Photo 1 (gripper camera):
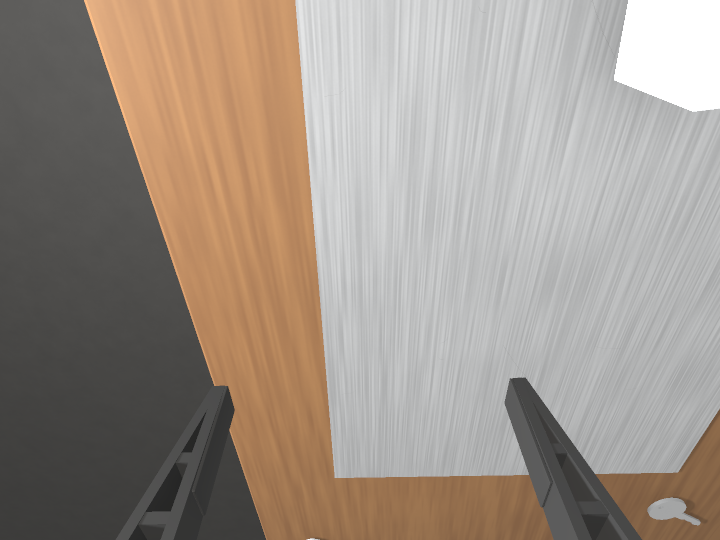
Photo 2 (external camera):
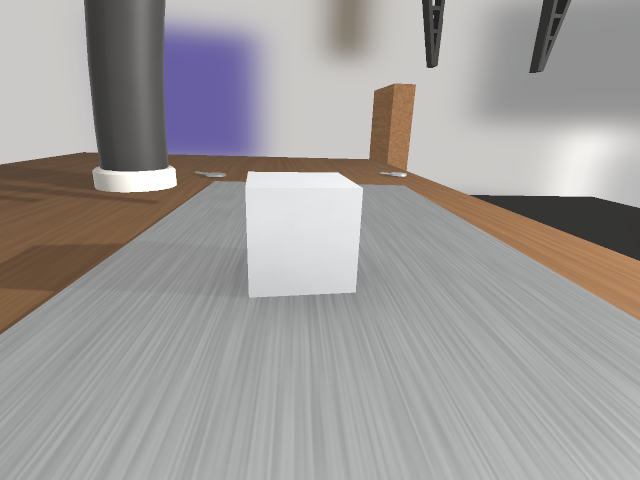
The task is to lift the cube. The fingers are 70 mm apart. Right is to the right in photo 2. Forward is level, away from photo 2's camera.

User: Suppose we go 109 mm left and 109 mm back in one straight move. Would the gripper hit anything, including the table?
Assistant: No.
